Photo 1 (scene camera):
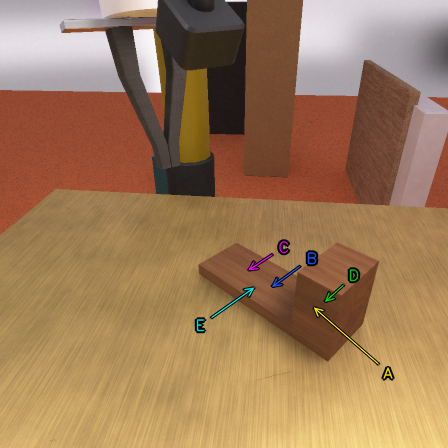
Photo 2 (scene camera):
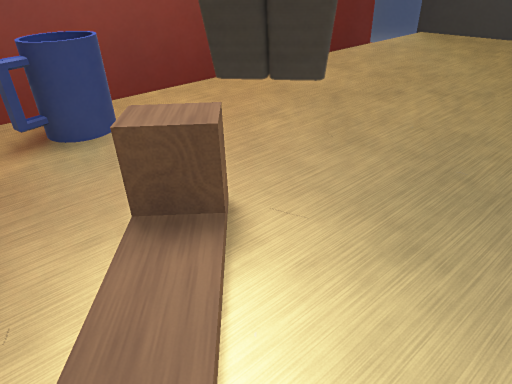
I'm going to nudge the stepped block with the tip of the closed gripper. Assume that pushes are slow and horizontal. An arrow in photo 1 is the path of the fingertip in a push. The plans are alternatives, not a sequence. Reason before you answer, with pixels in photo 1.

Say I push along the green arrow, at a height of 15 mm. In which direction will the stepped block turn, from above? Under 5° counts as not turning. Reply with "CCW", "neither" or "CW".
Center of mass: (302, 292)
Path: (343, 285) to (325, 300)
Looking along the push, its line passes 16 mm left of the center of mass.
Pushing on the left turns it clockwise.
Answer: CW

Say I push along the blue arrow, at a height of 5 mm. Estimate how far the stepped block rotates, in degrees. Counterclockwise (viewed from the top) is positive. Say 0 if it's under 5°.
Center of mass: (302, 292)
Path: (299, 266) to (272, 286)
Looking along the push, its line passes 40 mm right of the center of mass.
Pushing on the right turns it counterclockwise.
Answer: 23

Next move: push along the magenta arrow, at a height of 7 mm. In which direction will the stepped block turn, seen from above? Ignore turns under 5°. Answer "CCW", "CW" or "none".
Center of mass: (302, 292)
Path: (272, 254) to (249, 269)
Looking along the push, its line passes 74 mm right of the center of mass.
Pushing on the right turns it counterclockwise.
Answer: CCW
